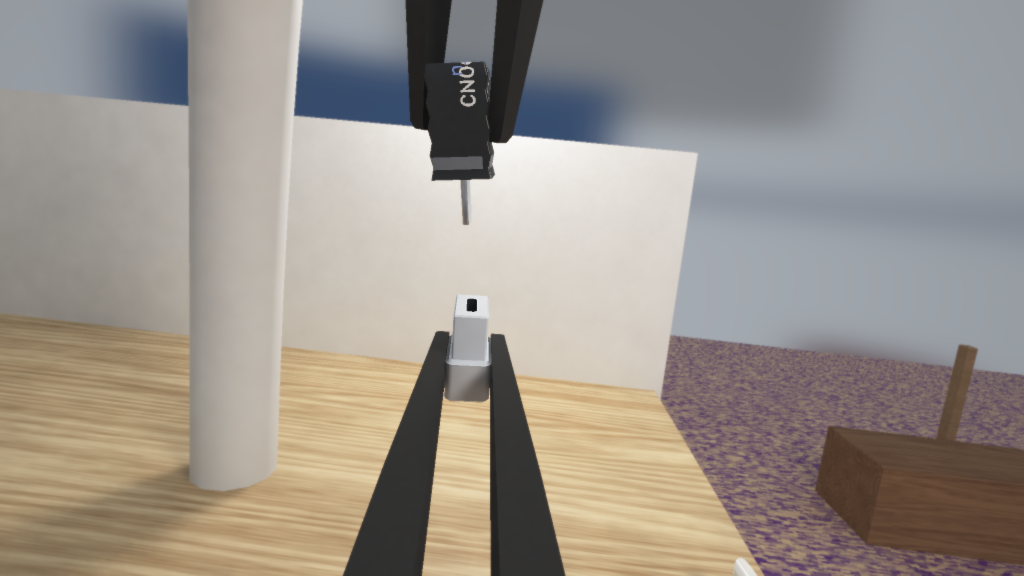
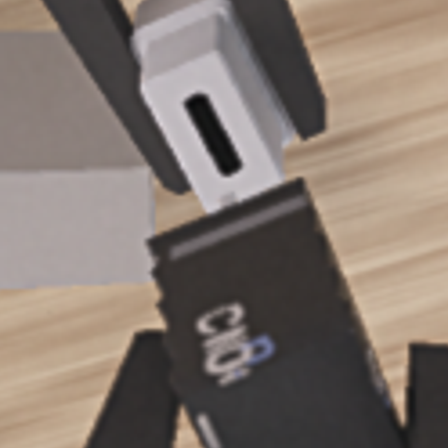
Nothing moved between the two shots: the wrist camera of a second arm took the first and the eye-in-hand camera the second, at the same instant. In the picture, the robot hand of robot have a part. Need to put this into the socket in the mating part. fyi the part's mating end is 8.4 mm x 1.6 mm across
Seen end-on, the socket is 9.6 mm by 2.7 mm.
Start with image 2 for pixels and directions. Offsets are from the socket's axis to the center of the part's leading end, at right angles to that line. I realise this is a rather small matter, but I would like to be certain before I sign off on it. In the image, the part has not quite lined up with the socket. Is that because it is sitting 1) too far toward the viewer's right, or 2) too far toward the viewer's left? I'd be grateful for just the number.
1

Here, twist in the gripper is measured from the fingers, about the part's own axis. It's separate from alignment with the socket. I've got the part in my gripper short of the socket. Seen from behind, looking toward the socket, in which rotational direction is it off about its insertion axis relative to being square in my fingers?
Counter-clockwise

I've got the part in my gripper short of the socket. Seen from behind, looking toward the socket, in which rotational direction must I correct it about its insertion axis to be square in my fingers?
Clockwise

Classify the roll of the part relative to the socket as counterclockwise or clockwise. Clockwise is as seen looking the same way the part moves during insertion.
clockwise

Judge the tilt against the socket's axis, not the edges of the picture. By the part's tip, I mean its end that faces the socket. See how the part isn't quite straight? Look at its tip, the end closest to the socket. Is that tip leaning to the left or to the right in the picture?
Left
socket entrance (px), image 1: [471, 304]
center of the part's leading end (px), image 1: [467, 222]
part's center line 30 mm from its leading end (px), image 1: [460, 95]
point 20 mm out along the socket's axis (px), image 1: [476, 230]
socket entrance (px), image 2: [213, 134]
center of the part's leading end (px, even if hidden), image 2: [242, 231]
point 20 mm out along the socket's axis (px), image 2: [211, 219]
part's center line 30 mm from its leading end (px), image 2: [291, 402]
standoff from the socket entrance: 21.5 mm
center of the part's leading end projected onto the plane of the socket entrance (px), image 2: [241, 139]
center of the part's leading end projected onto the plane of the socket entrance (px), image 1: [463, 302]
